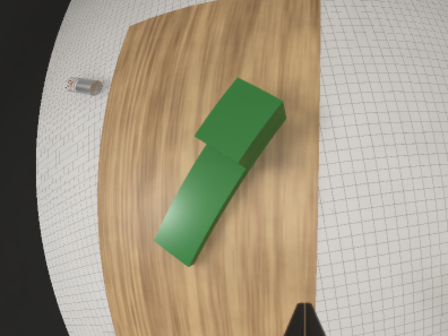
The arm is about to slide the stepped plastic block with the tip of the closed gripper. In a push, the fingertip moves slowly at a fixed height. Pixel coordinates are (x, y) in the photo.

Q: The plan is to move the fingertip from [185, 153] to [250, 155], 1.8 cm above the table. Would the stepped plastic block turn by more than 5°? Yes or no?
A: No
